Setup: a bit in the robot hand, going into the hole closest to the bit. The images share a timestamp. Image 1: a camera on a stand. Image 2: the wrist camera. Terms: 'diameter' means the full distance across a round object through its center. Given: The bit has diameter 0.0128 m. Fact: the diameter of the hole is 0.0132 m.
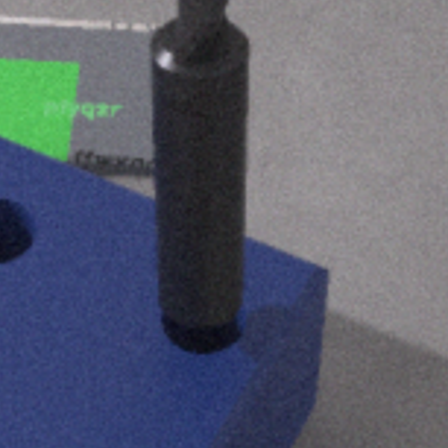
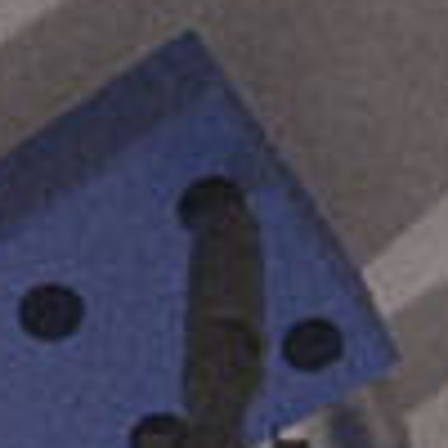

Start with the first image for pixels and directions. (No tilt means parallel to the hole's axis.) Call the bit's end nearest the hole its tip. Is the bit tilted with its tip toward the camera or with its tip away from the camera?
It's tilted 8° with its tip toward the camera.
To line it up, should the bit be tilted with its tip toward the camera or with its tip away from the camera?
Tilt it 8° with its tip away from the camera.
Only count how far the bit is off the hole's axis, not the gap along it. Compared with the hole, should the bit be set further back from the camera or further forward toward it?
Further back
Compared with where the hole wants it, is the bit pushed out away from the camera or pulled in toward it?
Pulled in
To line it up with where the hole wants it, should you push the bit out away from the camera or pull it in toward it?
Push out
